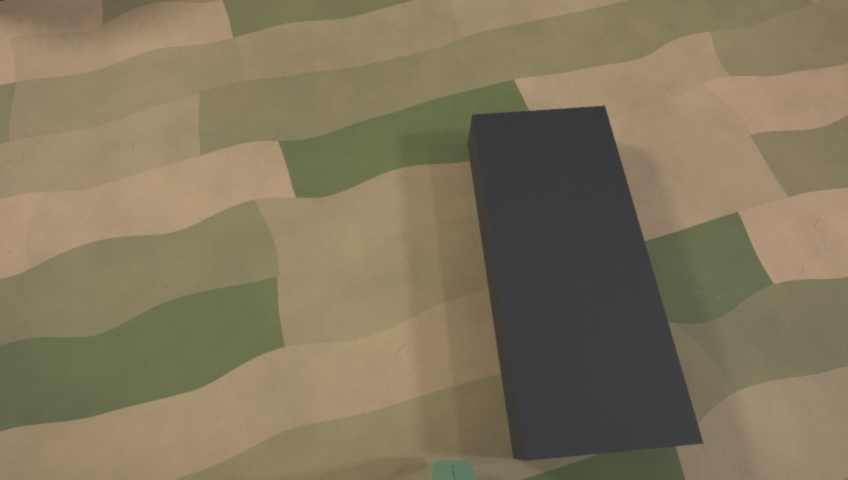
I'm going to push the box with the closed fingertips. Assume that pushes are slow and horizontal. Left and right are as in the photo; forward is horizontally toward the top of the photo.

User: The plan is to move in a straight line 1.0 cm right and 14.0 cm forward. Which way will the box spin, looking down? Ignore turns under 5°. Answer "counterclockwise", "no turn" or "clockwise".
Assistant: no turn

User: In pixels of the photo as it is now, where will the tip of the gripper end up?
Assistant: (466, 115)

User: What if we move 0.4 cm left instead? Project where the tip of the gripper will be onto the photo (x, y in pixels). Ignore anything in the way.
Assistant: (438, 465)

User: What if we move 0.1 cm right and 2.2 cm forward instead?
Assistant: (453, 393)
